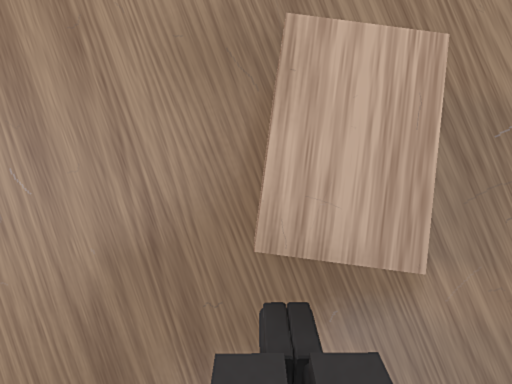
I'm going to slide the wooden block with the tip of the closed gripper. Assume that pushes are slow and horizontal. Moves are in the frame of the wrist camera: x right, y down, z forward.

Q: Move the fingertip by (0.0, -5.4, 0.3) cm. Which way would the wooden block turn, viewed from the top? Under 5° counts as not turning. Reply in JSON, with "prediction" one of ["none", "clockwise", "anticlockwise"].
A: {"prediction": "clockwise"}
